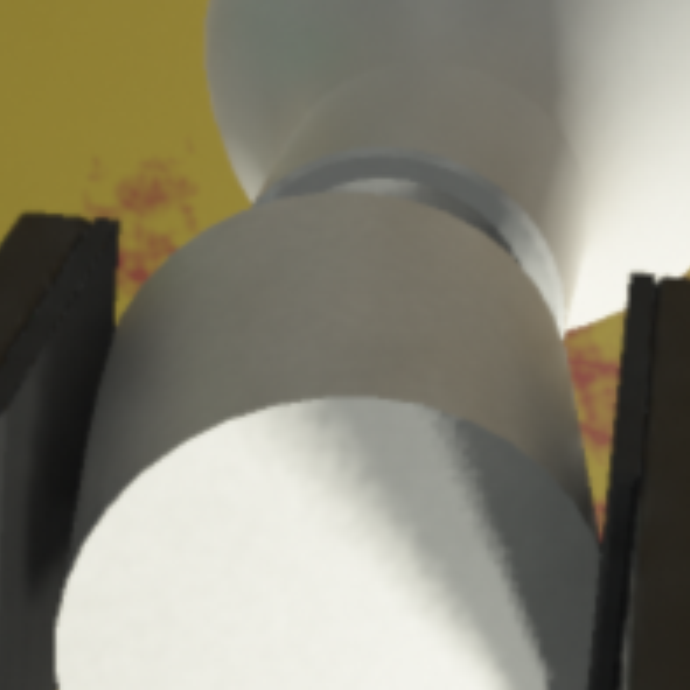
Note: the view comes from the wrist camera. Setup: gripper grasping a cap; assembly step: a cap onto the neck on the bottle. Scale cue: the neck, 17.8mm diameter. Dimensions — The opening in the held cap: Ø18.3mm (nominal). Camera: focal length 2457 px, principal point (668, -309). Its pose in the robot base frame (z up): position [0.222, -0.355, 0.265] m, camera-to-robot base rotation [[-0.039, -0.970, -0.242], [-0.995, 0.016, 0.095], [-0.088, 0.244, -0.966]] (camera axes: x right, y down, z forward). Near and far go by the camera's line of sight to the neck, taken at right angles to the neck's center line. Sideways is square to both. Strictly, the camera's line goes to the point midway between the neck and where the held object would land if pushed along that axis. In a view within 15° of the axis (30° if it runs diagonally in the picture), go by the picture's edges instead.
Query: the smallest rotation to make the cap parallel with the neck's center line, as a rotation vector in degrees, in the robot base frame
[-13, 1, 0]

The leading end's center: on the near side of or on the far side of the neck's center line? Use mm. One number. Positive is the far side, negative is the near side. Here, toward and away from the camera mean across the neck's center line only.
-0.2

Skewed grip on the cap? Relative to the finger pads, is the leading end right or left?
left

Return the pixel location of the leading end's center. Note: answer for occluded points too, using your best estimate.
(336, 403)

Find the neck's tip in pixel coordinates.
(392, 309)

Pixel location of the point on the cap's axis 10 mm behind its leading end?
(337, 526)

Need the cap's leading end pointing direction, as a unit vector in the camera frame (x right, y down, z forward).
[-0.13, -0.26, 0.96]

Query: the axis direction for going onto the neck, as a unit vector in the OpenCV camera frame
[0.09, -0.24, 0.97]

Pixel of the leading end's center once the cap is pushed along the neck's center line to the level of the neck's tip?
(378, 301)

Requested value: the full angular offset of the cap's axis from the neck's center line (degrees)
13
